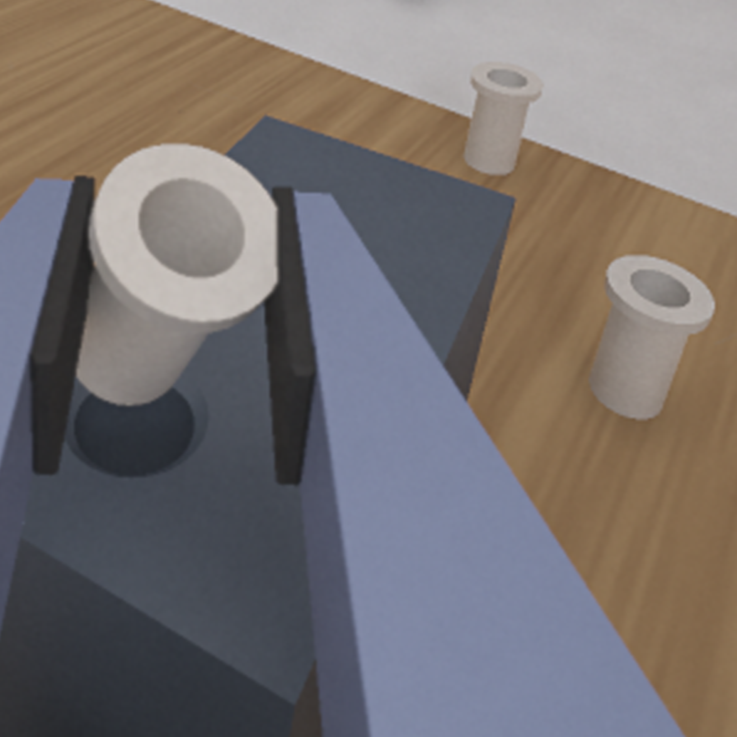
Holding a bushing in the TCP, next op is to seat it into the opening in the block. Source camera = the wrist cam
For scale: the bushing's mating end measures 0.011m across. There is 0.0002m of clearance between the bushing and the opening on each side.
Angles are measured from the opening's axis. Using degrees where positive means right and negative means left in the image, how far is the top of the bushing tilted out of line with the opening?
13°
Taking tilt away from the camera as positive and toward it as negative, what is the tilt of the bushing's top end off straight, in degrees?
-21°
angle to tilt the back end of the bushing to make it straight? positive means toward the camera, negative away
-21°
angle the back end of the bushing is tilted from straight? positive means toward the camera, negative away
+21°
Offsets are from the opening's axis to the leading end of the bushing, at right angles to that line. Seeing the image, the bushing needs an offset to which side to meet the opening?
The right
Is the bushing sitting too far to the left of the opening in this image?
Yes
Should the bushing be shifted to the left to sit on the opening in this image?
No
